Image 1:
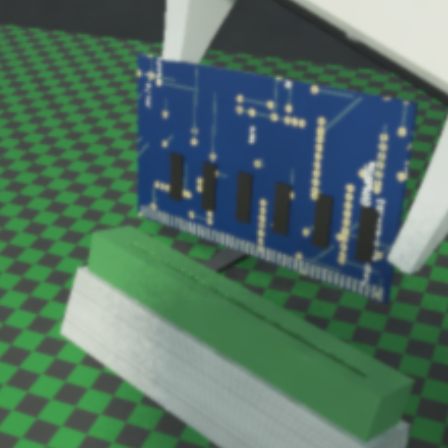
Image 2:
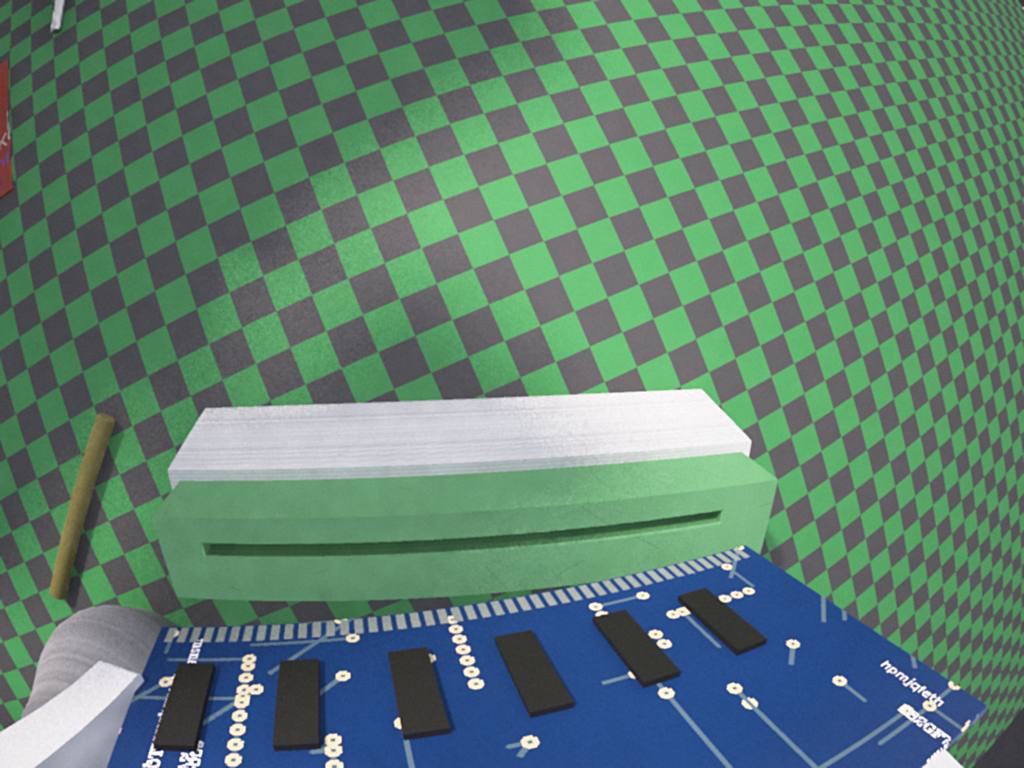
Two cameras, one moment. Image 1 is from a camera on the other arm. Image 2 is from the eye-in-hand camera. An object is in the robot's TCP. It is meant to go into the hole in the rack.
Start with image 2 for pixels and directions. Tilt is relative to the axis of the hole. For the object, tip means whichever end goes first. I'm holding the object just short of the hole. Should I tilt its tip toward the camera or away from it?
Toward the camera.
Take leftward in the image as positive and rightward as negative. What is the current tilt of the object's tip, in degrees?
8°
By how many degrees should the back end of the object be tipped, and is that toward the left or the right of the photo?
8°, toward the left.
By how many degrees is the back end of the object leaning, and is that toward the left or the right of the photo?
8°, toward the right.
